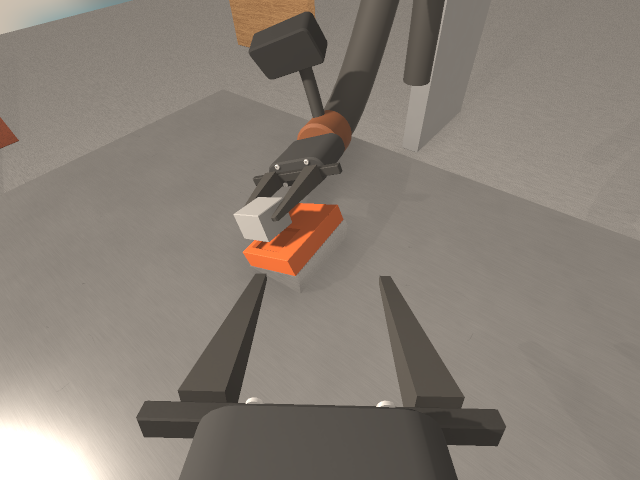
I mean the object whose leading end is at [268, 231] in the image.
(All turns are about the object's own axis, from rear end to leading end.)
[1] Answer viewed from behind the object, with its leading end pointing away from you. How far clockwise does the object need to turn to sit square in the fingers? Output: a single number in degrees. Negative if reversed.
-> -10

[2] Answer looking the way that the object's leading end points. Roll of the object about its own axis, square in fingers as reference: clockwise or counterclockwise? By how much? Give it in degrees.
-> 10° clockwise
